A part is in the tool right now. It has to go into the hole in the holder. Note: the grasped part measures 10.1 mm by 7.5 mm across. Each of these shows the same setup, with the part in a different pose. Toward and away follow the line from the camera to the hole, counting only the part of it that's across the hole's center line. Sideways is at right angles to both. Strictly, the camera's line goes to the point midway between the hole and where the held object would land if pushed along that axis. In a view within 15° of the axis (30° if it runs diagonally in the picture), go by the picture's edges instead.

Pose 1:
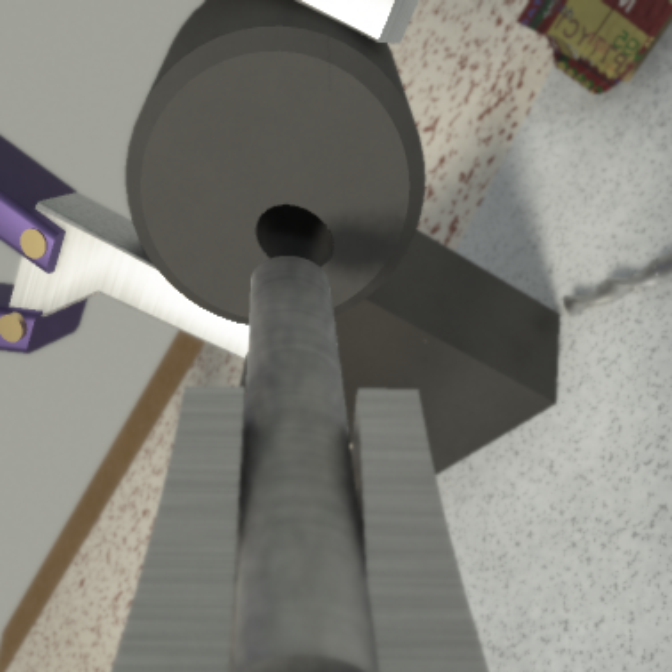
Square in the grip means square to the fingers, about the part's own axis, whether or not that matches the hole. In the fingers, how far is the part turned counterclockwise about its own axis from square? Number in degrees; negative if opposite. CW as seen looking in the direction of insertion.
-8.7
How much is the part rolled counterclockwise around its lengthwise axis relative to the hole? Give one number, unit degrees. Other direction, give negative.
23.2
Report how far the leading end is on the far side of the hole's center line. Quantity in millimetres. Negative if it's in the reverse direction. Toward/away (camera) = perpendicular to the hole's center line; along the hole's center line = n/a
0.1
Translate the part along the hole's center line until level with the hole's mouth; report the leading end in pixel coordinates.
[291, 239]
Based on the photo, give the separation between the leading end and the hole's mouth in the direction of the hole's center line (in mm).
15.2

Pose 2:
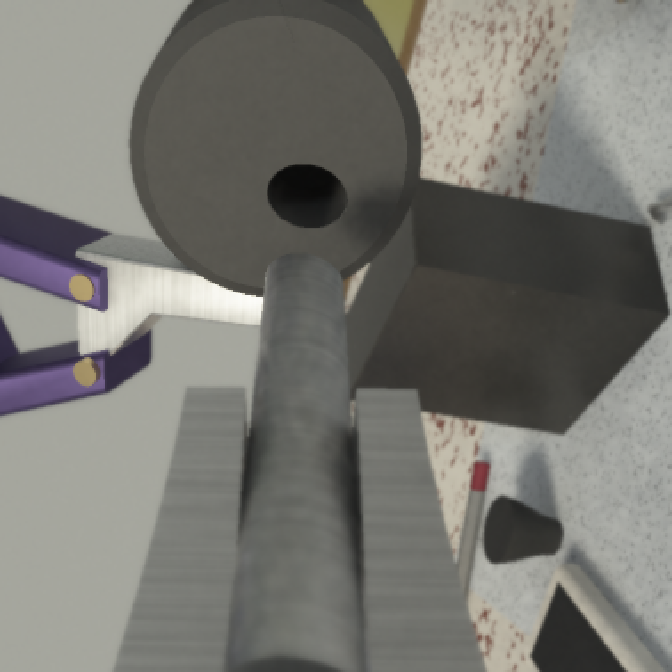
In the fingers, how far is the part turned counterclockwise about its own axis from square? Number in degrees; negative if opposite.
-16.4
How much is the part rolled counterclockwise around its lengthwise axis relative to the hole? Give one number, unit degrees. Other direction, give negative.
-2.9
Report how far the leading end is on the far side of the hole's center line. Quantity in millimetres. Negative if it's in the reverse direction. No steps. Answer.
4.6
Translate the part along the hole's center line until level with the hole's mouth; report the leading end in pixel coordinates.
[302, 230]
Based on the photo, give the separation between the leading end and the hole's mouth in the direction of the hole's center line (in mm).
20.7

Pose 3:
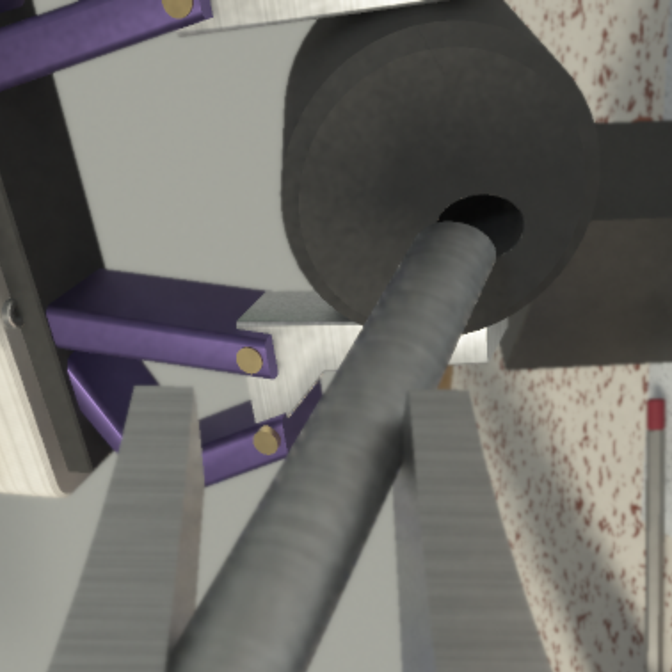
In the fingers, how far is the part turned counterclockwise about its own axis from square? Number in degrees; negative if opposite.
1.3
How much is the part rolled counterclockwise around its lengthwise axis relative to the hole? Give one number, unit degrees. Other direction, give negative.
0.0
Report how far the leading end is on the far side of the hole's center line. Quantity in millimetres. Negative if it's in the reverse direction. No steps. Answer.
-3.1
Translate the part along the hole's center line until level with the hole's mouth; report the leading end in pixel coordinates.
[444, 219]
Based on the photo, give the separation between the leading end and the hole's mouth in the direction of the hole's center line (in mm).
10.6

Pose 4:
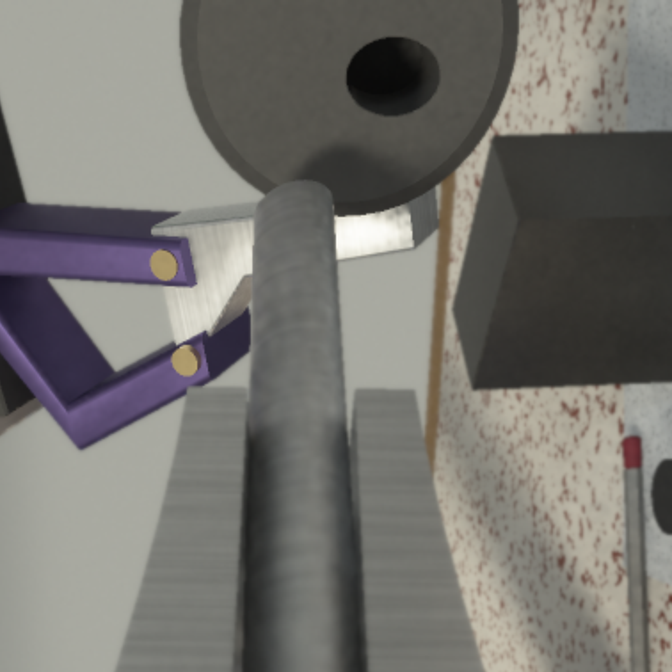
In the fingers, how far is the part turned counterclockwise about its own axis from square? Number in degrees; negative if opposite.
29.7
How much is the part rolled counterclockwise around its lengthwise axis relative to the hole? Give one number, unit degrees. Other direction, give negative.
29.9
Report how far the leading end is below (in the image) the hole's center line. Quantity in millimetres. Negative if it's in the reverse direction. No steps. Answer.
13.6
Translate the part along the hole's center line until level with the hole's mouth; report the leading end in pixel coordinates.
[293, 193]
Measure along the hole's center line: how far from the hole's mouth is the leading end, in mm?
Hard to tell from nearly end-on: roughly 3 to 17 mm. A look from the side would settle it.

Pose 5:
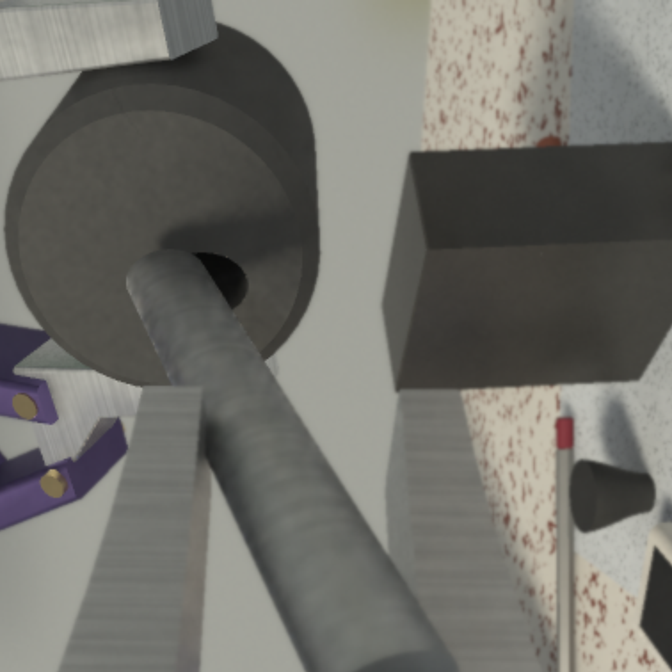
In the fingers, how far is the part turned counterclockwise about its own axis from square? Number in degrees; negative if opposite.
-0.1
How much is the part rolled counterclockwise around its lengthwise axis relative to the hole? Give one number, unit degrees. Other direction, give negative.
0.0
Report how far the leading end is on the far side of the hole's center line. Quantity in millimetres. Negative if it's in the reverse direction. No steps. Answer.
-1.9
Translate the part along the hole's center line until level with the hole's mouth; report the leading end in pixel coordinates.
[170, 262]
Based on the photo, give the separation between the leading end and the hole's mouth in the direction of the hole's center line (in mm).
5.0

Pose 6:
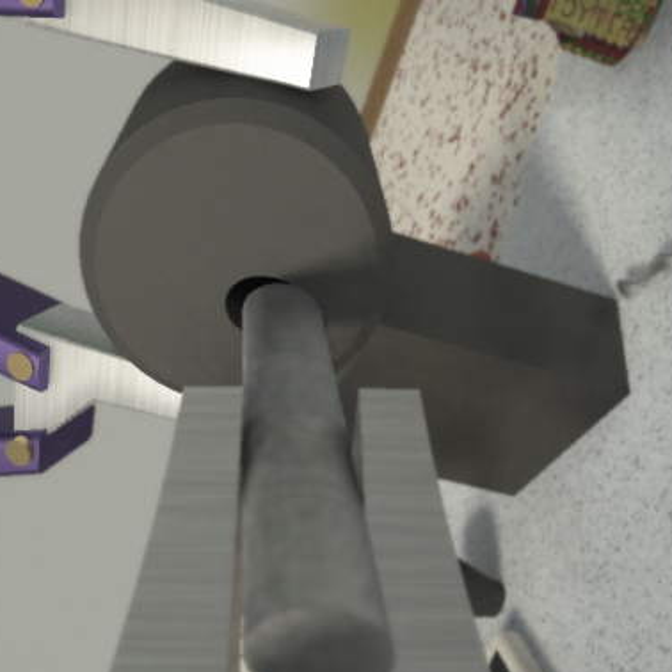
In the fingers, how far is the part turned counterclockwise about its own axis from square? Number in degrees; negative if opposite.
-10.1
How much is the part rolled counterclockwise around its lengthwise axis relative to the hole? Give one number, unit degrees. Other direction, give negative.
8.8
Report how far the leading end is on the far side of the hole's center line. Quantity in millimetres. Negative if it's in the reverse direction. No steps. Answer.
-0.7
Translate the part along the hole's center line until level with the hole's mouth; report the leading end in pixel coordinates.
[282, 304]
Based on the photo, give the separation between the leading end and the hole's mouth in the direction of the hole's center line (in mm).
2.7

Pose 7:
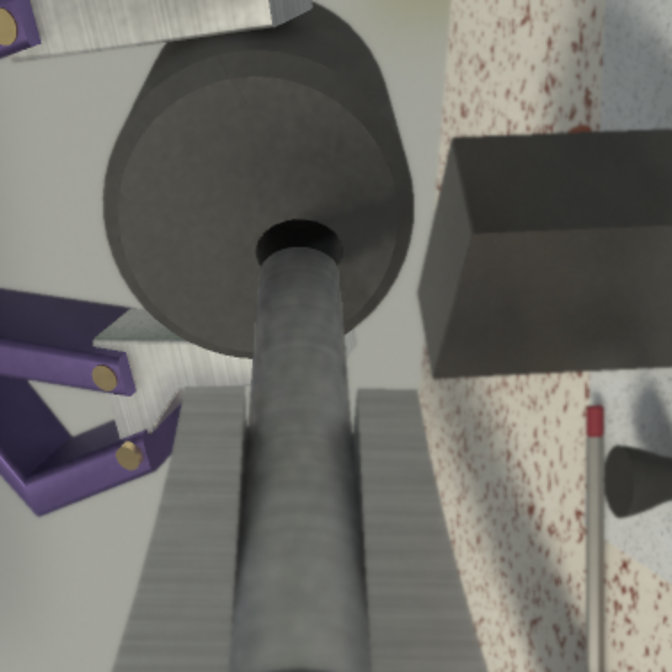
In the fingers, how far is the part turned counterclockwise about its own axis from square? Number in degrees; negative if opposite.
0.0
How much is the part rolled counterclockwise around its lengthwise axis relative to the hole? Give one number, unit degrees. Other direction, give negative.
0.0
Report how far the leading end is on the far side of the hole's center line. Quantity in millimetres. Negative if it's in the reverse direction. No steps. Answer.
0.0
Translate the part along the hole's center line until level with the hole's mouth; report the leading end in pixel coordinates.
[299, 252]
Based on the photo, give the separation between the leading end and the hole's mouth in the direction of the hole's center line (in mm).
7.7

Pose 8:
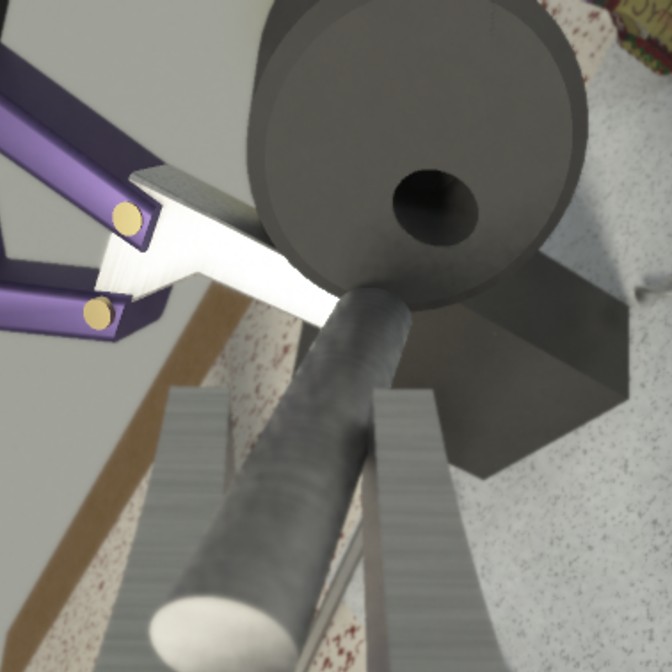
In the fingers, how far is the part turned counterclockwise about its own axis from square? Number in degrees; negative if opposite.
-5.5
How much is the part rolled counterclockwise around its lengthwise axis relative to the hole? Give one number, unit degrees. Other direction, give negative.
27.1
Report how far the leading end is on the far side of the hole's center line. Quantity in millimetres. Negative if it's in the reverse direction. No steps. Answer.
10.3
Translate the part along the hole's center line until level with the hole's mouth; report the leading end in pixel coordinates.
[370, 305]
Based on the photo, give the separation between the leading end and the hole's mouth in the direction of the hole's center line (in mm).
3.4
